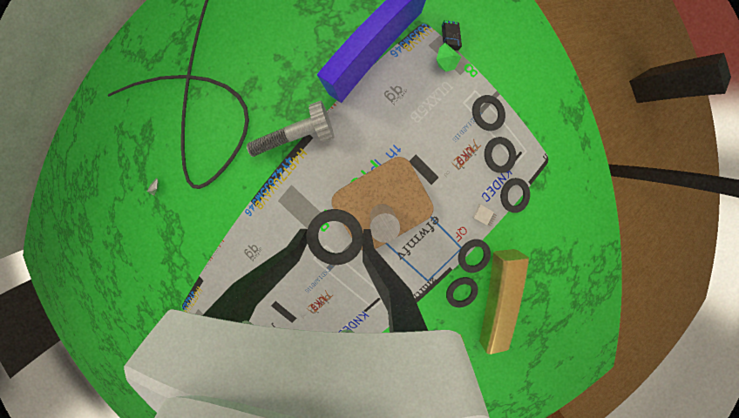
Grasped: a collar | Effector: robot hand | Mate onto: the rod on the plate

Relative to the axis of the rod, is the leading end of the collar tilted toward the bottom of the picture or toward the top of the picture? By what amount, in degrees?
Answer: 0°
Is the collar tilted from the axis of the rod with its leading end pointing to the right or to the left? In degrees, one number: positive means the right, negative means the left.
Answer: 0
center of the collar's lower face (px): [335, 236]
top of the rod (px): [385, 228]
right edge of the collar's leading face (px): [363, 236]
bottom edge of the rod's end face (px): [384, 242]
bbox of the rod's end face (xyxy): [370, 213, 399, 242]
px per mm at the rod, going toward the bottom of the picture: 1.2
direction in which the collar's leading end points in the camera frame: [0.00, -0.18, 0.98]
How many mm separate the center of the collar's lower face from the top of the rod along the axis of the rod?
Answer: Hard to tell from nearly end-on: about 14 to 35 mm. A side view would help.
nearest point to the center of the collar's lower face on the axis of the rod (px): [387, 236]
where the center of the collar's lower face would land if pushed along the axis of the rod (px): [339, 228]
